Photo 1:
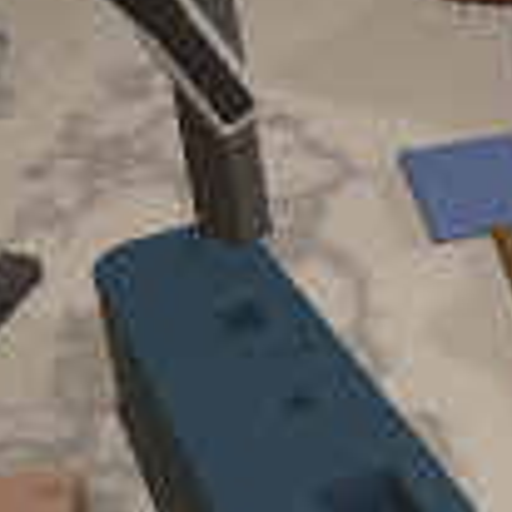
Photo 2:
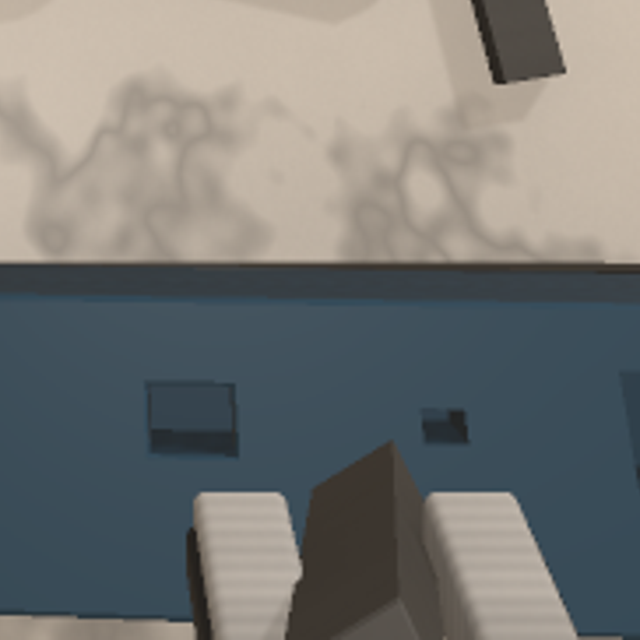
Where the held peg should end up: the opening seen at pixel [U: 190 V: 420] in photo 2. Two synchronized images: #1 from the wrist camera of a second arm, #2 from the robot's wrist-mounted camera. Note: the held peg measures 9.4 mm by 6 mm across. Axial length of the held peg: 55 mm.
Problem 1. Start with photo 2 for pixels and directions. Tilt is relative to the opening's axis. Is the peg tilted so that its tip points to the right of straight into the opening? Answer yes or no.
yes
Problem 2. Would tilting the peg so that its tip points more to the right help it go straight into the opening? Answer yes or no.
no
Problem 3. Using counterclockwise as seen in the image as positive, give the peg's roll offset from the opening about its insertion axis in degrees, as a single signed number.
27
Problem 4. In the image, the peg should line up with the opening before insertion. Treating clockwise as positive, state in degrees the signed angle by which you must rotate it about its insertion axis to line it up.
+27°
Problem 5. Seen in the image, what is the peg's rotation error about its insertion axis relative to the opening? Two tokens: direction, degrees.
anticlockwise 27
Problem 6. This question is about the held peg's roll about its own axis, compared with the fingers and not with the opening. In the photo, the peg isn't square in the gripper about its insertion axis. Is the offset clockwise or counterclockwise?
Counterclockwise
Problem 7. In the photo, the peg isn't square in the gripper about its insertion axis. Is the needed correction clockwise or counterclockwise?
Clockwise
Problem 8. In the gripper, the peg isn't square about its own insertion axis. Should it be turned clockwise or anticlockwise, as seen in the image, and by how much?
clockwise, 27°
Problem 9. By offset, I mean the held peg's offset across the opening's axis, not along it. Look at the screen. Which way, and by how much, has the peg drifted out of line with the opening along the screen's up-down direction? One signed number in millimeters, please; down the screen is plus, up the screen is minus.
+2.1 mm
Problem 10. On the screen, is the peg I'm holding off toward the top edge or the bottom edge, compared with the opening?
bottom
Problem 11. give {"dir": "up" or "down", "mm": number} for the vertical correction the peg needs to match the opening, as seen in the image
{"dir": "up", "mm": 2.1}
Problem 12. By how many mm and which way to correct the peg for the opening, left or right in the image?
17.4 mm left
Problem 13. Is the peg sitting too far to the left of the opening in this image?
No
